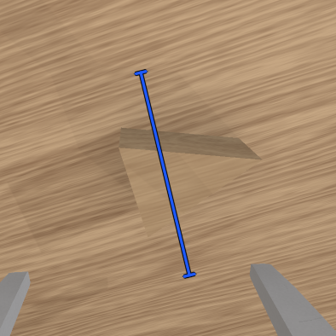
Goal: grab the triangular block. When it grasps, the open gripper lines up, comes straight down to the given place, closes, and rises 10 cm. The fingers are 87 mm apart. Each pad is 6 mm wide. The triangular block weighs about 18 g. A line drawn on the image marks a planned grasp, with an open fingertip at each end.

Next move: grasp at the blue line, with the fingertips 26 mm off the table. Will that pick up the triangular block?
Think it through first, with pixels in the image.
Open fingertips: (140, 72) and (189, 275)
Way in: clear.
The fingers overlap it by 5 mm from their tips.
Width at the pads: 30 mm
Once gripped, the pads press on it about 20° from head-on.
Weight: about 18 g
Center of mass: (171, 169), 3 mm horizontally from the middle of where it's gripped
The pads can hold that.
Answer: Yes.
